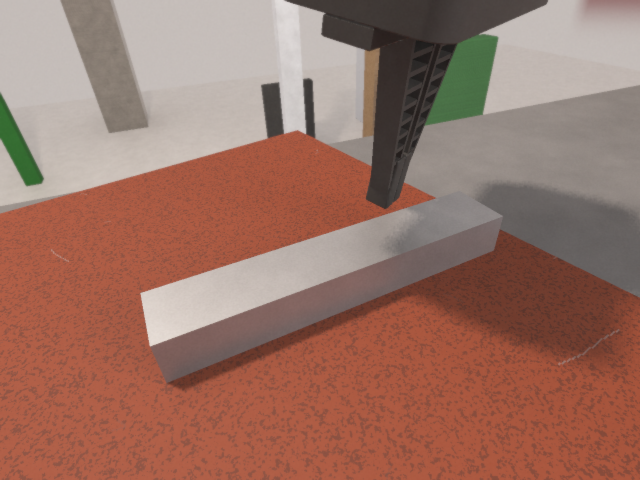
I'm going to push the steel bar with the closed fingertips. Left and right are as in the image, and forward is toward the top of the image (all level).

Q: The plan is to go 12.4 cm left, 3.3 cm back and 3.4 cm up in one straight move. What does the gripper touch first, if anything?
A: Nothing
